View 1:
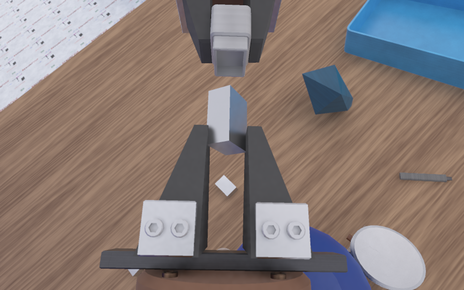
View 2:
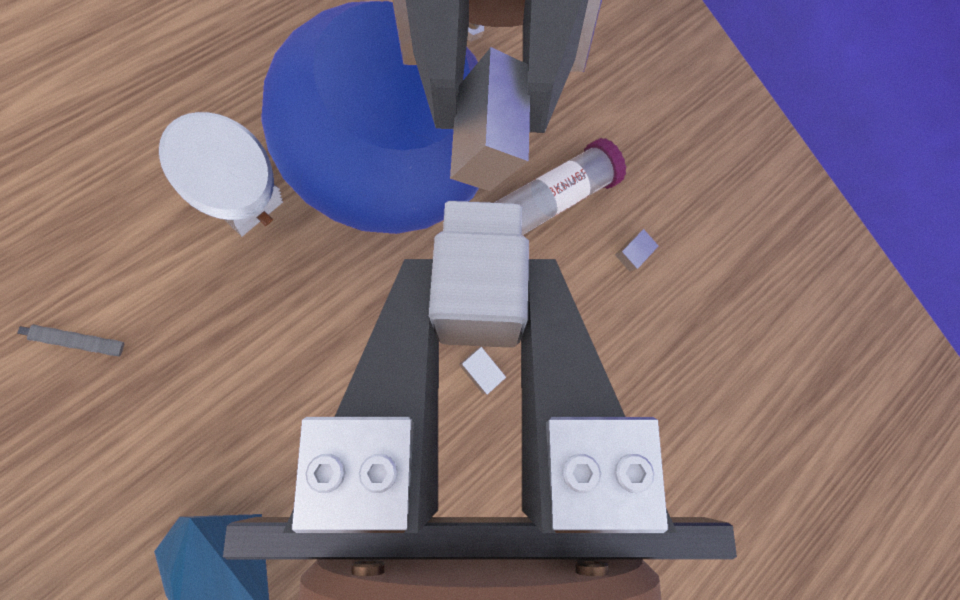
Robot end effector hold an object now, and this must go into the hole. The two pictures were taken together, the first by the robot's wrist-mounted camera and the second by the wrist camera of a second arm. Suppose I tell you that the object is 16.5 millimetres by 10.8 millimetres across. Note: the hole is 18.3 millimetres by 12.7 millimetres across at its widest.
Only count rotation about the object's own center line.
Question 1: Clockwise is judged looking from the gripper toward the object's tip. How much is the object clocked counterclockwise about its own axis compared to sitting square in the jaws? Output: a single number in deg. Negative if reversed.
30
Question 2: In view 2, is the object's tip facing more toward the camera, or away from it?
toward
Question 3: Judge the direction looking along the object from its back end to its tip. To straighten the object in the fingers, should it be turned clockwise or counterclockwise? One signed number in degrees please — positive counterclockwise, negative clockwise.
-30
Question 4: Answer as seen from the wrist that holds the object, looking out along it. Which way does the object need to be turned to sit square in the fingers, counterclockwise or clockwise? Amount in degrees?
clockwise, 30°
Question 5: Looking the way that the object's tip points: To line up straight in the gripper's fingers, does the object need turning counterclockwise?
no
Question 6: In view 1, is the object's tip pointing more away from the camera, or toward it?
away
